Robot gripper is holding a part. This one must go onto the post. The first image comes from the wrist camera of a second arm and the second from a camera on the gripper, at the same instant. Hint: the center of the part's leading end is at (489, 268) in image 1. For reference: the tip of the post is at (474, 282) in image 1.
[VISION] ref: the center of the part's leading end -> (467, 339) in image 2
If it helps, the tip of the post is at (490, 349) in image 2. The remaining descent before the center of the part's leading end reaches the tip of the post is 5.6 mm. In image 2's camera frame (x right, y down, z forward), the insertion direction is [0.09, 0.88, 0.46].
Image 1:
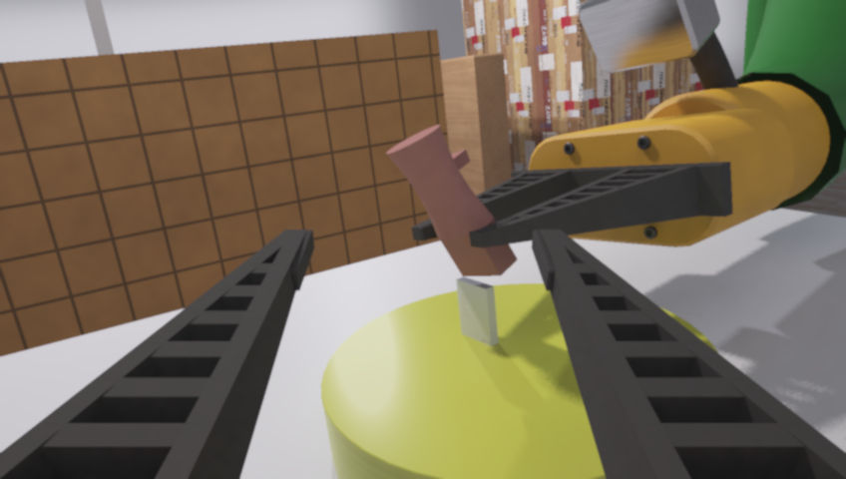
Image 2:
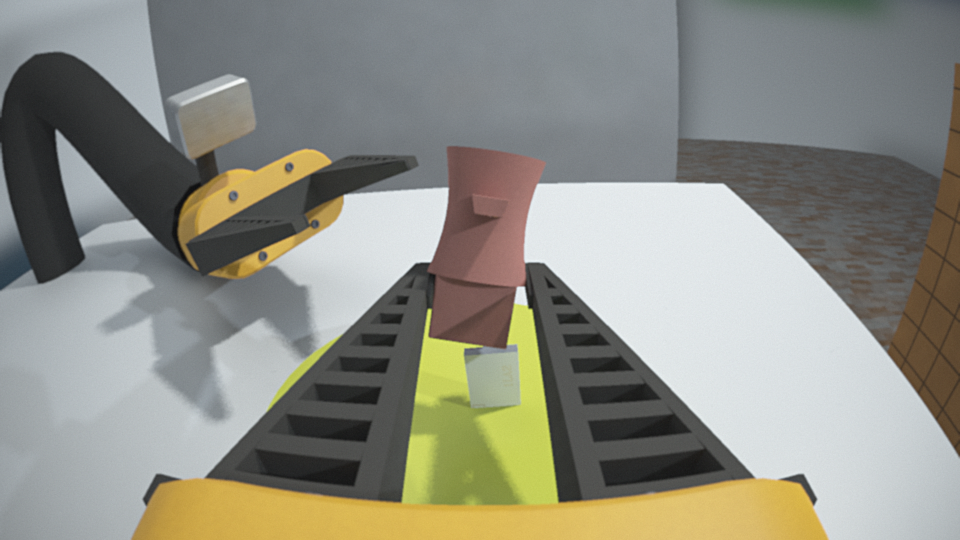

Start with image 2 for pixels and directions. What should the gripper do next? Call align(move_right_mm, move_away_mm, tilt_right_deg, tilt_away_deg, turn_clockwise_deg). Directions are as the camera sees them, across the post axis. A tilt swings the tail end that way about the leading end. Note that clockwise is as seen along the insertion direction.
align(5.9, 1.6, -15, -20, 0)
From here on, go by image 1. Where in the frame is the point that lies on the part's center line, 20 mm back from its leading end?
(458, 217)
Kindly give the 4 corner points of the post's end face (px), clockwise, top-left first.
(456, 279), (463, 276), (493, 286), (486, 289)
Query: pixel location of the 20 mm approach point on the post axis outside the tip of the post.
(469, 224)
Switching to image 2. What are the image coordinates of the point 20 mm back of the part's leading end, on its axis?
(479, 264)
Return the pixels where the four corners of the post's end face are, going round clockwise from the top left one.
(463, 348), (517, 344), (518, 351), (463, 355)
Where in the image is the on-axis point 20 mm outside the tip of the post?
(484, 286)
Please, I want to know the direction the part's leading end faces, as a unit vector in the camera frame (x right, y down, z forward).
[-0.15, 0.98, 0.12]
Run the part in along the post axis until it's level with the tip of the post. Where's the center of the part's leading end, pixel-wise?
(469, 355)
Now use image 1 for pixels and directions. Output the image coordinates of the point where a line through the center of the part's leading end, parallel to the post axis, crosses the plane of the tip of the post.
(490, 284)
